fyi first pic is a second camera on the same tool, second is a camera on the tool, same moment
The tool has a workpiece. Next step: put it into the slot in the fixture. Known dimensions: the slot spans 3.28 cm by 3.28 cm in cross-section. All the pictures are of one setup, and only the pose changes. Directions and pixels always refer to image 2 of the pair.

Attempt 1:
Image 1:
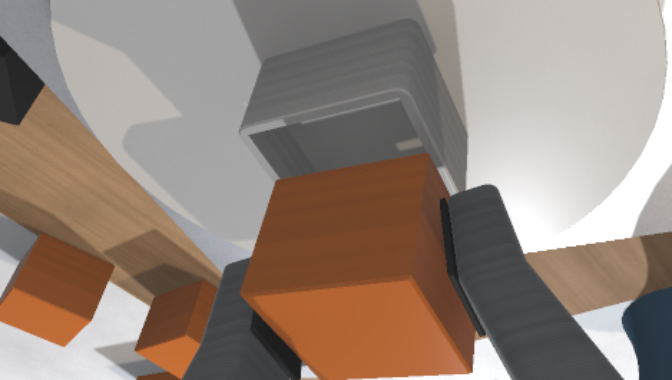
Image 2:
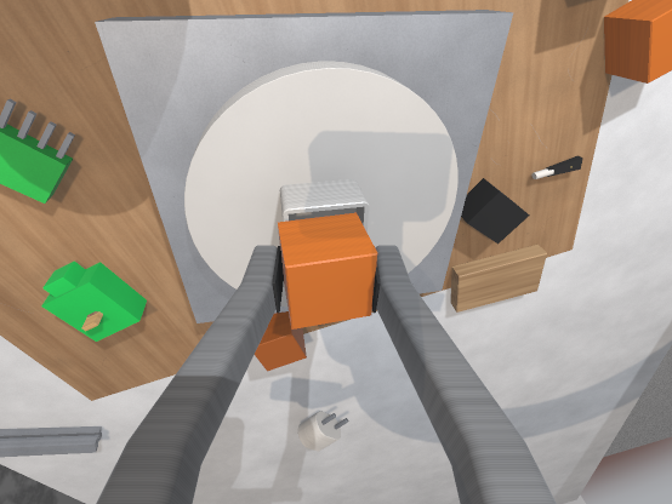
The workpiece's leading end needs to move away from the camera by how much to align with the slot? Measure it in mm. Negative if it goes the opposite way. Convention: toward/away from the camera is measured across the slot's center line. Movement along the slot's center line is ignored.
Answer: 5
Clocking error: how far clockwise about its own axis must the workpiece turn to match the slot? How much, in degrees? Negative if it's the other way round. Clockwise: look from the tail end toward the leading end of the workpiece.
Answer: 0
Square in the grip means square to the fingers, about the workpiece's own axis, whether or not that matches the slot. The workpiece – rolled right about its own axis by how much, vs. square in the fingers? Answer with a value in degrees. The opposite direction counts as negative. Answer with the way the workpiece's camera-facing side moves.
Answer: 0
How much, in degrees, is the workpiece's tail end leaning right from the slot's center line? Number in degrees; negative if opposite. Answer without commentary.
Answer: 2
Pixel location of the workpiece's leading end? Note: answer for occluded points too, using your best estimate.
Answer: (318, 248)
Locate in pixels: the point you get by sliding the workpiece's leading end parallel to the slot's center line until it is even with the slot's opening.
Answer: (315, 234)
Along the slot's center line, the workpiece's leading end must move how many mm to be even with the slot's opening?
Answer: 10 mm

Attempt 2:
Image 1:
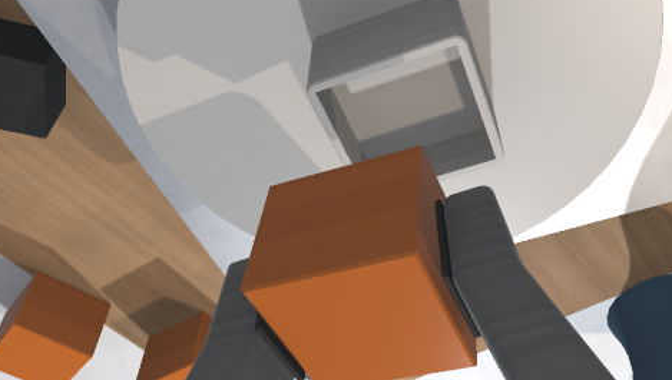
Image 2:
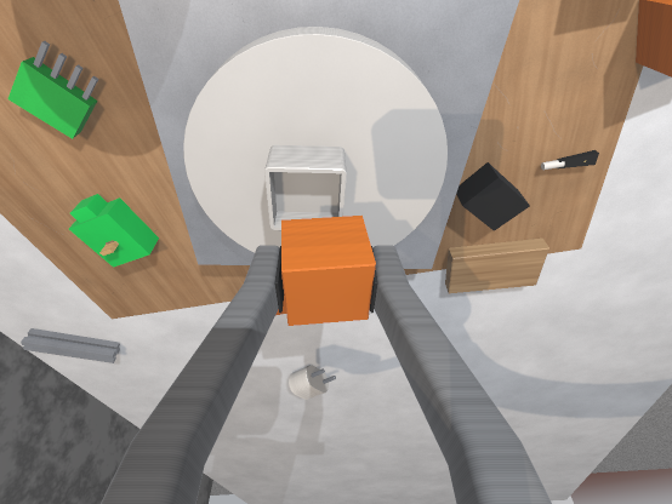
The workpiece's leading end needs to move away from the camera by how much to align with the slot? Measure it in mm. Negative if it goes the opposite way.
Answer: -1
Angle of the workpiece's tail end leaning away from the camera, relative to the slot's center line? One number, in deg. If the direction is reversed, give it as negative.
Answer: 0
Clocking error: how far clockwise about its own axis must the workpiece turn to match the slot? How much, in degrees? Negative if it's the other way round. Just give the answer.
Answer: 2
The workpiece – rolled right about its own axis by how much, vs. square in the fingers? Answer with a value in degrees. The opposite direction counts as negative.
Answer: 0
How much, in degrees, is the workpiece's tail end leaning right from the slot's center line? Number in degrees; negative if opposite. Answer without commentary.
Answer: 5
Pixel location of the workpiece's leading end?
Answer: (322, 246)
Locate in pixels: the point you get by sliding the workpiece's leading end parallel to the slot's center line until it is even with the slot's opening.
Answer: (322, 204)
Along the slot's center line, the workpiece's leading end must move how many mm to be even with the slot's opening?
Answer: 30 mm
